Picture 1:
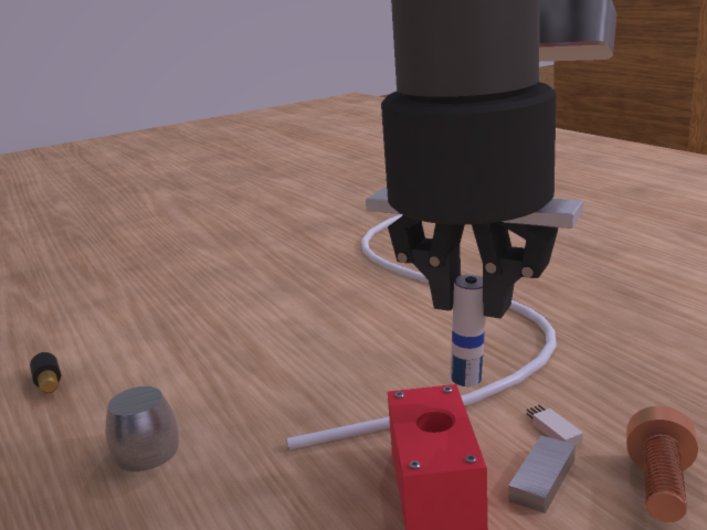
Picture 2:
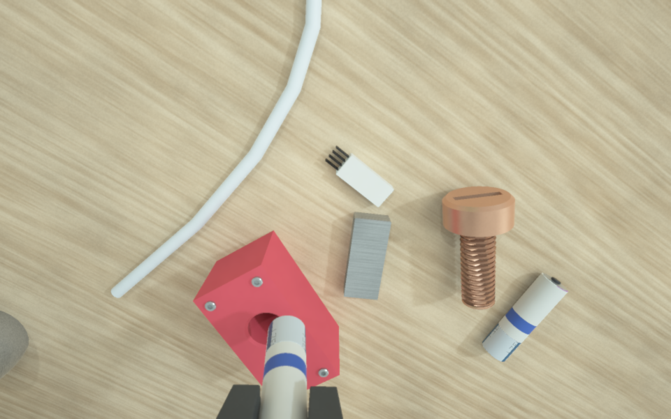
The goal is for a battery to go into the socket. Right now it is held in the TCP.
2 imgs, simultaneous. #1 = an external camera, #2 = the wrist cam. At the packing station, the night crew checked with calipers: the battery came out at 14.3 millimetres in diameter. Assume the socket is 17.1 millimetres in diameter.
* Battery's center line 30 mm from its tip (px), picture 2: (284,391)
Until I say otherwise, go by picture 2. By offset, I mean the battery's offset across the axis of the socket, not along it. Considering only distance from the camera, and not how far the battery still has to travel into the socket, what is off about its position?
It is too close to the camera
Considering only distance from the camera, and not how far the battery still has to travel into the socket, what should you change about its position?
Move it farther from the camera
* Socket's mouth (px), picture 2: (266,330)
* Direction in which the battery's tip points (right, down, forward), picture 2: [-0.09, -0.37, 0.92]
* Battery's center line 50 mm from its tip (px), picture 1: (470,281)
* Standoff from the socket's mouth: 17 mm
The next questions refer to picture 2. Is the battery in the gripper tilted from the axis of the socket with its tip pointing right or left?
Left
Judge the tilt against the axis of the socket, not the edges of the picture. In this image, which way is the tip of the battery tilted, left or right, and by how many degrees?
Left, 4.9 degrees
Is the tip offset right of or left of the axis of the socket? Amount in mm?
Right, 8 mm
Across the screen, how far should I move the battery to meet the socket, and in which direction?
8 mm to the left
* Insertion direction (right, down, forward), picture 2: [0.00, -0.35, 0.94]
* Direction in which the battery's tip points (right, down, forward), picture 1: [0.02, 0.90, 0.43]
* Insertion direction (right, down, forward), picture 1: [0.08, 0.92, 0.37]
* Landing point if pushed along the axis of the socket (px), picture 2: (291,305)
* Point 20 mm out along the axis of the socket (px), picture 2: (258,363)
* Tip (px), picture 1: (465,378)
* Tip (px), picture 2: (286,330)
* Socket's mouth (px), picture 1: (434,420)
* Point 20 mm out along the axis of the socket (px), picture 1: (432,382)
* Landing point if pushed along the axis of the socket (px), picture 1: (466,409)
